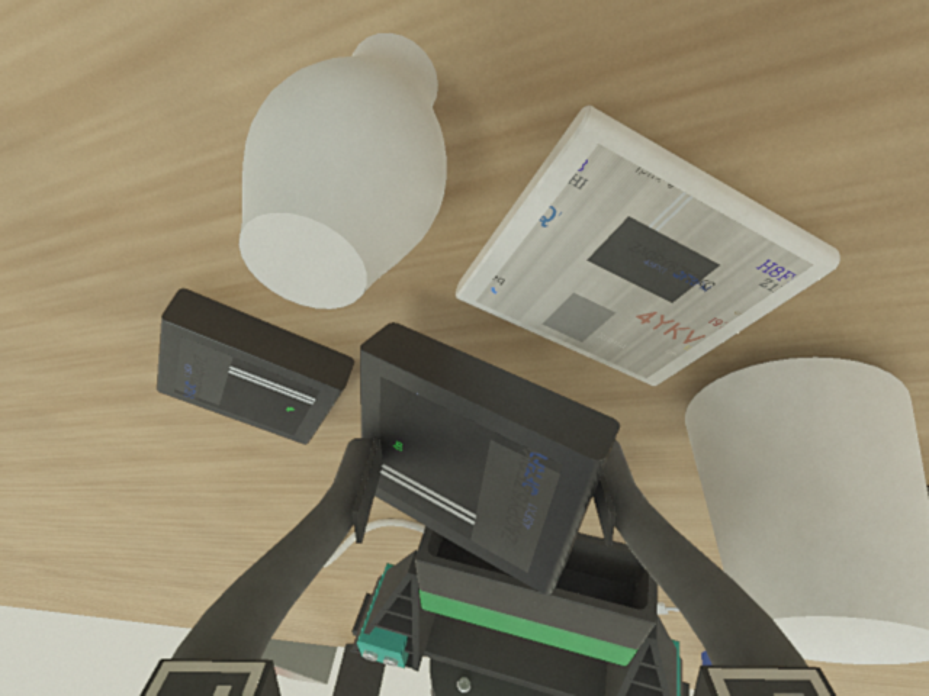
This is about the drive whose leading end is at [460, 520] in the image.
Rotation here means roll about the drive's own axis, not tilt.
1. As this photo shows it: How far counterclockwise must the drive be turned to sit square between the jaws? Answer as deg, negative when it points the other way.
29
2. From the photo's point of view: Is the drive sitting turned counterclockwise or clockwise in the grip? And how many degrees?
29° clockwise
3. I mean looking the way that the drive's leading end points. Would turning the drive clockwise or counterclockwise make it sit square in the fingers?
Counterclockwise
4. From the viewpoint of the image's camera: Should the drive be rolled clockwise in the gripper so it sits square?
No
